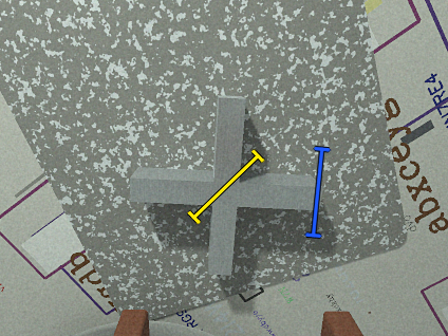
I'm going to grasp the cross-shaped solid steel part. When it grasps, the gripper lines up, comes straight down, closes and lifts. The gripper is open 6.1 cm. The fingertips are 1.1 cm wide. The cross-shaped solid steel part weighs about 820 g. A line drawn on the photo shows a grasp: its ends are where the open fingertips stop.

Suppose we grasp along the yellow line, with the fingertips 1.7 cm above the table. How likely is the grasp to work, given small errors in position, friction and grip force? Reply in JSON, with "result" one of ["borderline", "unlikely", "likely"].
{"result": "likely"}
